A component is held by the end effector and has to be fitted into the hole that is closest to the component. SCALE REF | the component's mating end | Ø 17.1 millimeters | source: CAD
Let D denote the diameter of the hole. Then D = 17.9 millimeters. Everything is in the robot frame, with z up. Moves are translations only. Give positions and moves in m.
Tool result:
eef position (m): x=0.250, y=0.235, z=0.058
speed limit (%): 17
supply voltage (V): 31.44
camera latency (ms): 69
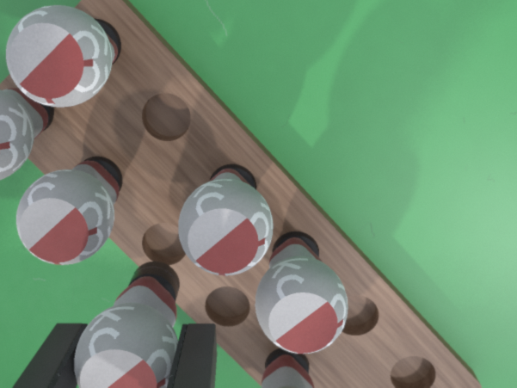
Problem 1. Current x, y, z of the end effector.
x=0.250, y=0.235, z=0.058
